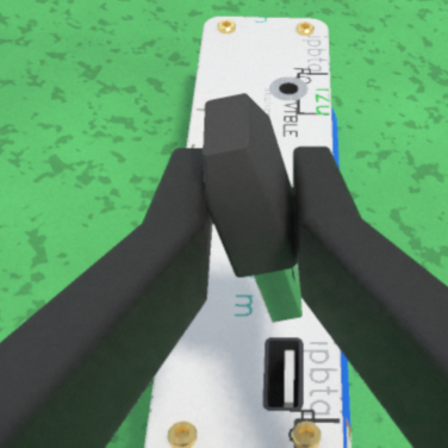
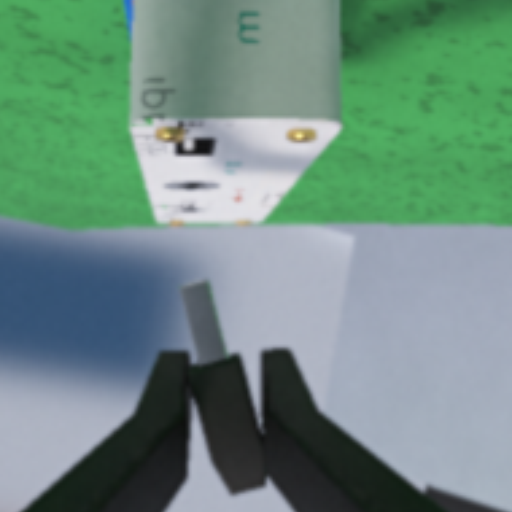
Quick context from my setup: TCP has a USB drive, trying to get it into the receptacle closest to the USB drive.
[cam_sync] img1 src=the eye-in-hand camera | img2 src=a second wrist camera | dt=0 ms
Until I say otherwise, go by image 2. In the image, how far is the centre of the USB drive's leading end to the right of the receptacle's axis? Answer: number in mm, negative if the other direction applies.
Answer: 0

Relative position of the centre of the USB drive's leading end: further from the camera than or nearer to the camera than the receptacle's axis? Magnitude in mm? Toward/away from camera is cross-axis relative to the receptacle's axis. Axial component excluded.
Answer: 0 mm

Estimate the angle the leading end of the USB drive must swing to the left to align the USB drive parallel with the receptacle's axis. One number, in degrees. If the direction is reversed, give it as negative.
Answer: -13.7

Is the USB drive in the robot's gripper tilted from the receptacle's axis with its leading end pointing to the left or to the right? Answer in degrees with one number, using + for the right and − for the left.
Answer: -13.7

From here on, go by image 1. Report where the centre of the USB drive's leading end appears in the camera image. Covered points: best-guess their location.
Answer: [285, 287]

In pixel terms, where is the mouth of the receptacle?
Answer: [283, 372]

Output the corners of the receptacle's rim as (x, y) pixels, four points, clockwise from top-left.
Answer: [268, 340], [299, 340], [299, 407], [266, 407]

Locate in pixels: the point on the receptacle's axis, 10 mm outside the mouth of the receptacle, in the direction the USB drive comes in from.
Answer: [284, 334]

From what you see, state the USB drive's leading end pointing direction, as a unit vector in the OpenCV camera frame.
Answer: [0.19, 0.71, 0.68]

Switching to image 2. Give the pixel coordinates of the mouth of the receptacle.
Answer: [194, 147]

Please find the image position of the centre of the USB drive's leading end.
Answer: [194, 284]

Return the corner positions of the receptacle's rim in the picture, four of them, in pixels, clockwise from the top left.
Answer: [177, 138], [212, 138], [209, 155], [178, 155]

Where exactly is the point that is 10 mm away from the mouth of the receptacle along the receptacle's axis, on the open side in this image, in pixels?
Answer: [194, 211]

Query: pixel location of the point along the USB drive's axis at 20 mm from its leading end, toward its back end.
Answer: [227, 411]

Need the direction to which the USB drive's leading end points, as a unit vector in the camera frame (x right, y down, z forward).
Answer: [-0.25, -0.97, -0.08]

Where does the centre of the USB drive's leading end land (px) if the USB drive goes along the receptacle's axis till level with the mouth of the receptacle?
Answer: [194, 147]

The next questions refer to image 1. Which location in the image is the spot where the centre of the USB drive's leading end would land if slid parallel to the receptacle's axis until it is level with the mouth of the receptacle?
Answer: [283, 372]
